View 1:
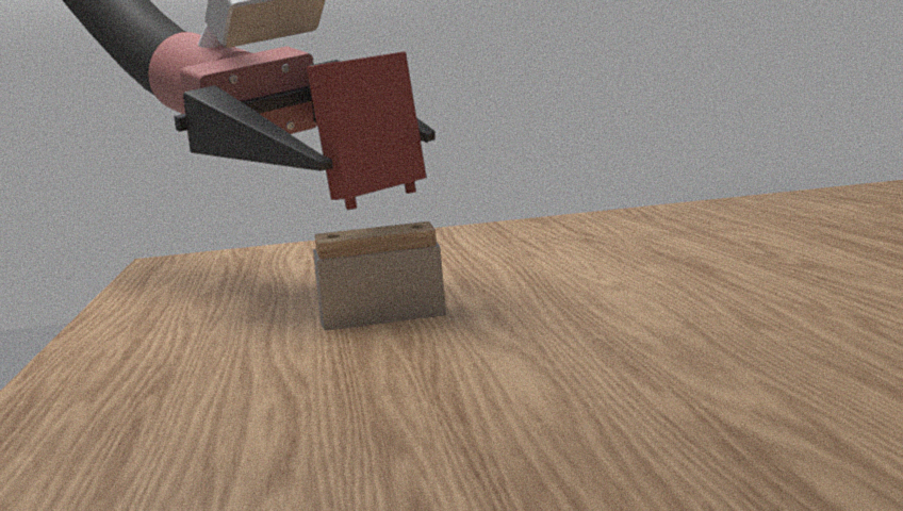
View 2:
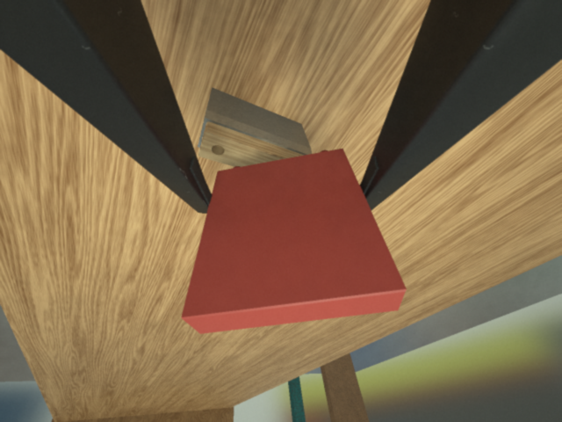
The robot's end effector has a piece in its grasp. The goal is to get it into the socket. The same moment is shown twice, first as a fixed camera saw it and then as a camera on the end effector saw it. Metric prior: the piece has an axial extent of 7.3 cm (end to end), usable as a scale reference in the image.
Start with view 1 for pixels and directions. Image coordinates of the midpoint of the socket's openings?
[375, 231]
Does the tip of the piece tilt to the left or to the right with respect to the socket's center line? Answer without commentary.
right
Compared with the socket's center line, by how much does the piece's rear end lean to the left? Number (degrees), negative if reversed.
6
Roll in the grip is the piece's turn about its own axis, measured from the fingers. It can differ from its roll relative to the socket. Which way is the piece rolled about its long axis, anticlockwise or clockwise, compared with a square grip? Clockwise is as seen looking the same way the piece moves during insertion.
anticlockwise
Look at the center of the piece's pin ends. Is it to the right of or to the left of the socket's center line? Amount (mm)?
right, 4.8 mm
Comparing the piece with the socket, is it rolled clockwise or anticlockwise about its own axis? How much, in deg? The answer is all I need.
anticlockwise, 36°
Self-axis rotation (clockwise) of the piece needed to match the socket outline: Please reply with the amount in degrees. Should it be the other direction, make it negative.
36
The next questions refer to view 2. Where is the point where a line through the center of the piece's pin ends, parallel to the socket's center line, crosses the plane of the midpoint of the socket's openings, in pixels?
[279, 146]
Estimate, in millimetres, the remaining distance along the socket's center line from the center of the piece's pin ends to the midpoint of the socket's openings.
11.6 mm
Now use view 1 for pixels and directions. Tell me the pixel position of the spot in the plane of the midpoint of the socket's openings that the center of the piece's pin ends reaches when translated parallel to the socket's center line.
[383, 222]
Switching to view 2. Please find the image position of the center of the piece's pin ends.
[280, 162]
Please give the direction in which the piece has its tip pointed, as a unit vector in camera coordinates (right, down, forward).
[-0.05, -0.69, 0.72]
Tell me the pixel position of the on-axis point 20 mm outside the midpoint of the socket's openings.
[256, 190]
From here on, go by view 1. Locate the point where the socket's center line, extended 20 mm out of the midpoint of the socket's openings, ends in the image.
[372, 193]
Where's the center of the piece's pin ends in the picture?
[382, 200]
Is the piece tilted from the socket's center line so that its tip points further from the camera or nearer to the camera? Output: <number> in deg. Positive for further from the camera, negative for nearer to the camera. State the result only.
-9
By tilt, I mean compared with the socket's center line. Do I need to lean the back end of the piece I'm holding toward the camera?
Yes.
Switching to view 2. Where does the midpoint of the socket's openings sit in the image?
[256, 162]
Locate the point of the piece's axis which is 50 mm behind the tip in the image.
[287, 245]
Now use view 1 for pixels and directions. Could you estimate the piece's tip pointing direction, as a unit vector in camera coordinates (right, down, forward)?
[0.16, 0.97, 0.16]
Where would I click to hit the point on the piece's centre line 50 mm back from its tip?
[365, 103]
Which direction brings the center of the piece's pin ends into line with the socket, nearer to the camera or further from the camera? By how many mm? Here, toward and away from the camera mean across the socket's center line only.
nearer, 15.4 mm
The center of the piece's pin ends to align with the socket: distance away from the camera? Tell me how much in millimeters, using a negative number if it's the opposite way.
-15.4
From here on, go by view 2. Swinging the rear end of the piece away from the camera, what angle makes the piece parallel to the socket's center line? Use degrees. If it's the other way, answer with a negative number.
10
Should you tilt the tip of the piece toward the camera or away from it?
toward
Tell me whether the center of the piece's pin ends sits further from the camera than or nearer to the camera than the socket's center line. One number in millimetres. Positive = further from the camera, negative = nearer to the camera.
-10.5
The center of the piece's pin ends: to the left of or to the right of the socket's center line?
right
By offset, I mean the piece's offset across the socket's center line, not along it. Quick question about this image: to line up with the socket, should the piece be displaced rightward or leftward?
It should be displaced leftward.
